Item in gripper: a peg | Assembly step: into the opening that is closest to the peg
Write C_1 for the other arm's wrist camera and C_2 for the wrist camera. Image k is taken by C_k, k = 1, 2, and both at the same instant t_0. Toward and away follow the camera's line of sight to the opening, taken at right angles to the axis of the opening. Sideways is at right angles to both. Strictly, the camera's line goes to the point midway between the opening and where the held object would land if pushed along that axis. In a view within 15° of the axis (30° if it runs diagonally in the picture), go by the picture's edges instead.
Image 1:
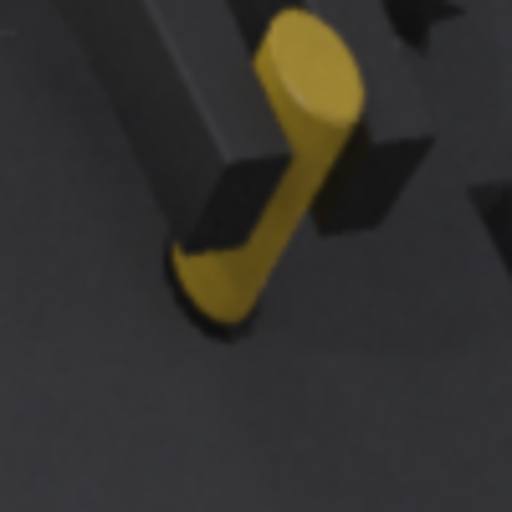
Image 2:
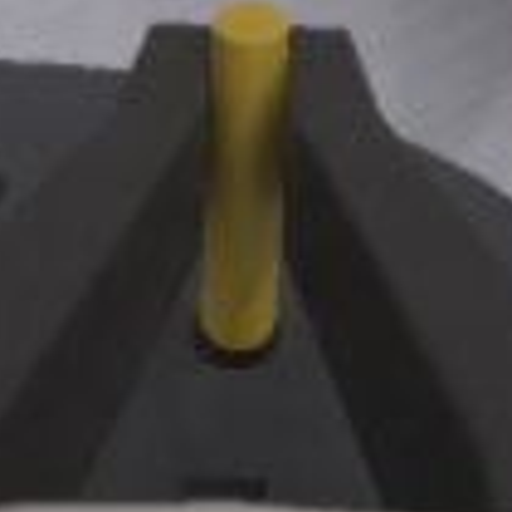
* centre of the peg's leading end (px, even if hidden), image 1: (211, 269)
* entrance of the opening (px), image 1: (211, 281)
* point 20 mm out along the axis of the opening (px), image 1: (264, 179)
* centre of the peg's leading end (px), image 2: (238, 322)
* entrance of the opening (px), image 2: (234, 334)
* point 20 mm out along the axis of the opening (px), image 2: (240, 176)
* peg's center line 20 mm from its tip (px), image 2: (245, 162)
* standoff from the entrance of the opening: 1.9 mm
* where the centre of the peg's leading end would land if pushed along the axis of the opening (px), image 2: (237, 336)
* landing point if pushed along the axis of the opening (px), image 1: (206, 278)
